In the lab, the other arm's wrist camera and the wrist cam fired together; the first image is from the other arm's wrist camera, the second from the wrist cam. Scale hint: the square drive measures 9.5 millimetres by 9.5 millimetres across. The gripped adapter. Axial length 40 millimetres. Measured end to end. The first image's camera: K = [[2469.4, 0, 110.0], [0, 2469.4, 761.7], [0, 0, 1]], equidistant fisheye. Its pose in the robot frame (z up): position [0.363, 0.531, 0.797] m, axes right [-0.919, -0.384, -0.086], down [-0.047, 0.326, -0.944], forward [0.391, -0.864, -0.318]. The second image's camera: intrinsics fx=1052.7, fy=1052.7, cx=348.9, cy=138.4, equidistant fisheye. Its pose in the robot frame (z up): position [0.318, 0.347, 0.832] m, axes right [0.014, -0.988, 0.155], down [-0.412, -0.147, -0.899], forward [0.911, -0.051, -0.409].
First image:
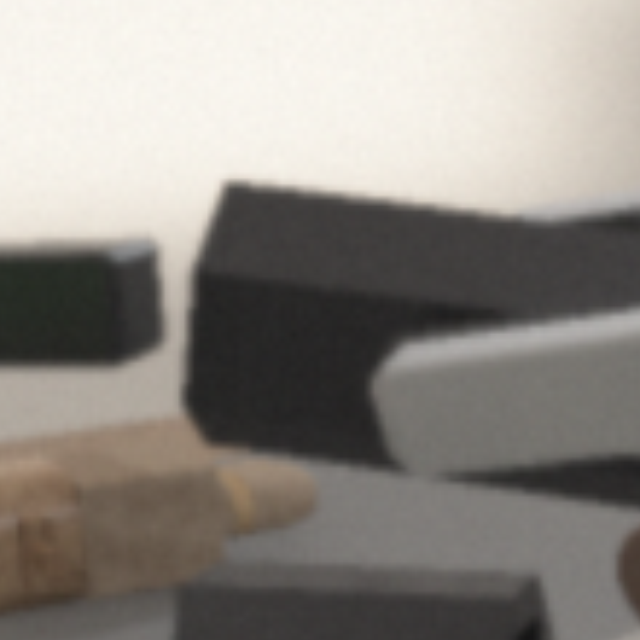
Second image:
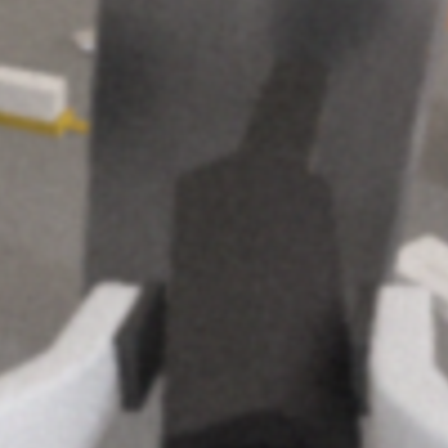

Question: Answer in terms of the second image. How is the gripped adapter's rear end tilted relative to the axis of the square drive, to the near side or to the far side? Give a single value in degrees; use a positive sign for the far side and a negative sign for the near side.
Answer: +8
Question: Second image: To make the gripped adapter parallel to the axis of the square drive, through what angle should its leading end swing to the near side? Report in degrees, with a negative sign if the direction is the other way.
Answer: -8
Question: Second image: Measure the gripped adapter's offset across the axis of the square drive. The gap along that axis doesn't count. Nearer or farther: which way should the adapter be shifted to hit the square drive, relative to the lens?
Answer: Nearer
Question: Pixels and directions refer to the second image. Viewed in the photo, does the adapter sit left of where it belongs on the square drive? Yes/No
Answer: Yes
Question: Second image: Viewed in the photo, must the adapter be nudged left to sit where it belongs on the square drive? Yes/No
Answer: No
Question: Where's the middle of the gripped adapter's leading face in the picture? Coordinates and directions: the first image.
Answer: [212, 313]
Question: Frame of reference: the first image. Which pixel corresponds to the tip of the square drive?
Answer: [143, 301]
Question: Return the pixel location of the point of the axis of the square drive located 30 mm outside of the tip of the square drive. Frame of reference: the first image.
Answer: [503, 298]
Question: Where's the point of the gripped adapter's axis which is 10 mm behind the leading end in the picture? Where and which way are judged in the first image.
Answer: [337, 330]
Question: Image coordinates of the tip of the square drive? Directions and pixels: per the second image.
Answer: [269, 185]
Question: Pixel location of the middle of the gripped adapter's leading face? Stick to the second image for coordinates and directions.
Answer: [250, 213]
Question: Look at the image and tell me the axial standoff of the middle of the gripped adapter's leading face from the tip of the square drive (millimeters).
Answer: 6.6 mm
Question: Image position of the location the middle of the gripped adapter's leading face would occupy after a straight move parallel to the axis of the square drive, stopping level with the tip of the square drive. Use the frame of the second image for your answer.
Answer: [258, 189]
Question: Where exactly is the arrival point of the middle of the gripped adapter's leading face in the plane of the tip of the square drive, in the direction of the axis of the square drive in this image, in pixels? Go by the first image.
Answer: [137, 314]
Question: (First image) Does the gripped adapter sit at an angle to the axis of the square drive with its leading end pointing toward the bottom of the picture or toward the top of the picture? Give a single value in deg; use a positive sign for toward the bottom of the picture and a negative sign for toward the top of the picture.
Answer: -8
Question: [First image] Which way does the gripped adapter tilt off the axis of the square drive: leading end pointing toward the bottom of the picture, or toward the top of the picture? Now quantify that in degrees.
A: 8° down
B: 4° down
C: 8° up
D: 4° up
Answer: C
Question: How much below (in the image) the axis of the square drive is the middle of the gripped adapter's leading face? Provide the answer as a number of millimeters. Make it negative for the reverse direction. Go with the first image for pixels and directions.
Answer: +1.1
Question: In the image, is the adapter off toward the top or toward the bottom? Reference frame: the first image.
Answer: Bottom
